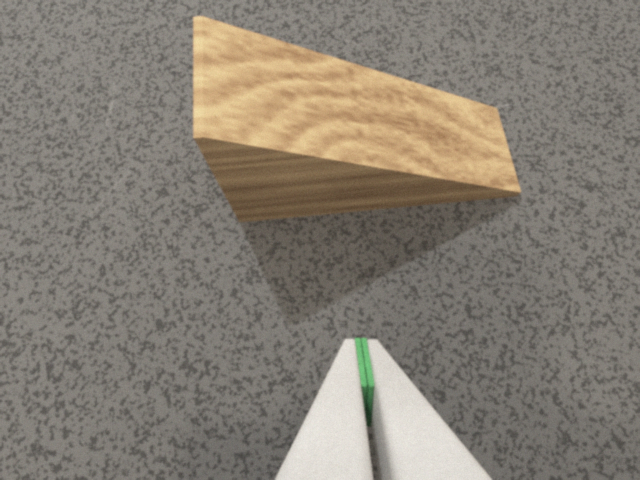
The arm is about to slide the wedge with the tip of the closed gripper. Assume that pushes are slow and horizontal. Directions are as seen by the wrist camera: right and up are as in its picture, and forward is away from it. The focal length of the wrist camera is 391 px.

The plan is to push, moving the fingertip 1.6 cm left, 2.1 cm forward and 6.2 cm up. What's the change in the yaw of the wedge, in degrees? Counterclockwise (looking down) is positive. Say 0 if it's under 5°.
-26

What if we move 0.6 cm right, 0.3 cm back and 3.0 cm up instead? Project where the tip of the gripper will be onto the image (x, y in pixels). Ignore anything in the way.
(387, 235)

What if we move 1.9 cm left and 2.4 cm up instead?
(283, 260)

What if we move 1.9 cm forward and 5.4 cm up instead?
(353, 157)
